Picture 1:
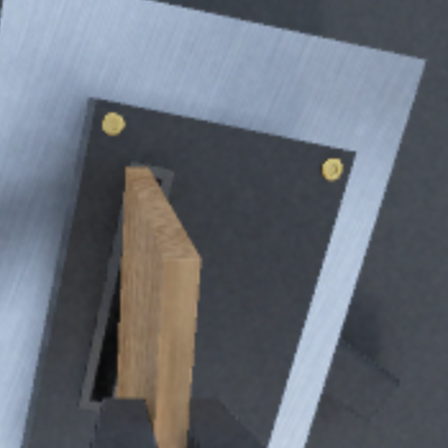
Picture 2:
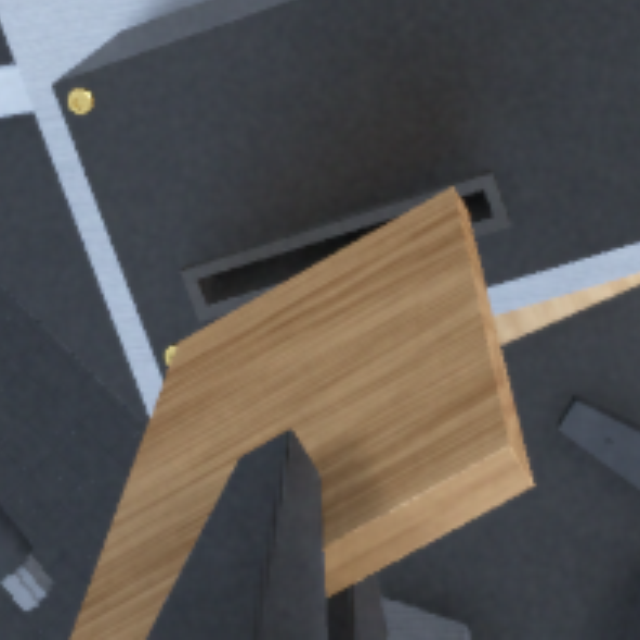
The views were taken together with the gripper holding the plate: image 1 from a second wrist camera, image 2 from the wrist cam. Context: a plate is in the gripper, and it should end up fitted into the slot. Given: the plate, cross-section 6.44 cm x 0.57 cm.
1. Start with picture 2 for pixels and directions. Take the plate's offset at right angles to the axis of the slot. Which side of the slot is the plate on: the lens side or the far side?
the far side
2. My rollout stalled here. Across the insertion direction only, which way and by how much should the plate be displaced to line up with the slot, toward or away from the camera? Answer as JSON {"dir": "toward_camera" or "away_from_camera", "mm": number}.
{"dir": "toward_camera", "mm": 1.5}
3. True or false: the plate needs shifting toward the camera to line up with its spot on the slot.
True
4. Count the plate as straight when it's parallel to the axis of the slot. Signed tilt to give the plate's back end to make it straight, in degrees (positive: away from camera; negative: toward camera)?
+2.5°
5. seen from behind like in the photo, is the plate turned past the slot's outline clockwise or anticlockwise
anticlockwise
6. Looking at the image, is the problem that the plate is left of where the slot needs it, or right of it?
It's left of it.
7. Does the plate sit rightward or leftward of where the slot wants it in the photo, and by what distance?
Leftward, 2.9 mm
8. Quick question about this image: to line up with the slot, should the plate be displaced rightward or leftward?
It should be displaced rightward.
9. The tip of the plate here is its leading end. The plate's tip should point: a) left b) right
b
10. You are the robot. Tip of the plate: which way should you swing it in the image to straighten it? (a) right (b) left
a
